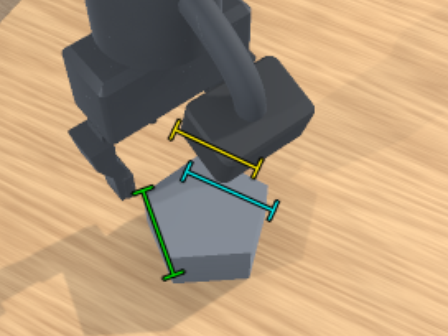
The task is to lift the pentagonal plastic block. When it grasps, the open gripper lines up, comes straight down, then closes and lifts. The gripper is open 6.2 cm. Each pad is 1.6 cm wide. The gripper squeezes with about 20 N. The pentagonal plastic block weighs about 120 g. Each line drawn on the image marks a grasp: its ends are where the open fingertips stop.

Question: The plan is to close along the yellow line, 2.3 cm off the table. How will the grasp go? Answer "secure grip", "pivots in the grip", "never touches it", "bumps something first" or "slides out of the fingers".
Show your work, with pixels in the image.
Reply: Open fingertips: (175, 129) and (257, 168)
Way in: clear.
Between the pads: nothing. They close 0.6 cm to the side of it.
Answer: never touches it
